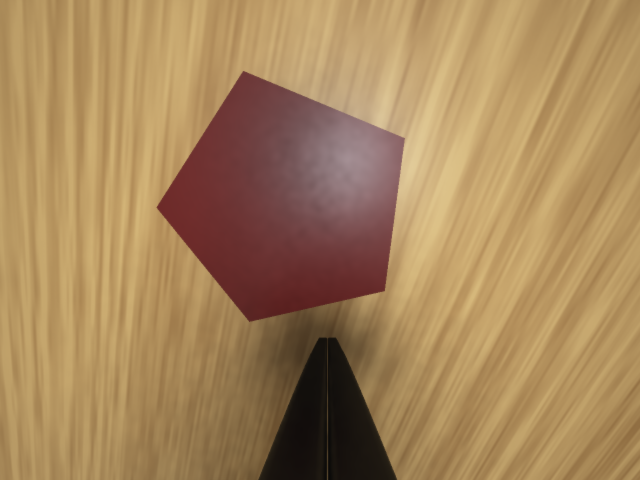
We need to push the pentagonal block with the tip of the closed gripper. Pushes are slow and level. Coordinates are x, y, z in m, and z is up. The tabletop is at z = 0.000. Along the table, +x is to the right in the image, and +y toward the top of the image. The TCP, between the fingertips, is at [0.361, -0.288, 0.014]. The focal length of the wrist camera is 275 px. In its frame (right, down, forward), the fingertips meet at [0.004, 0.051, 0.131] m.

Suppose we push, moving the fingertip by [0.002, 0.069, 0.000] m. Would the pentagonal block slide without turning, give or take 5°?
No
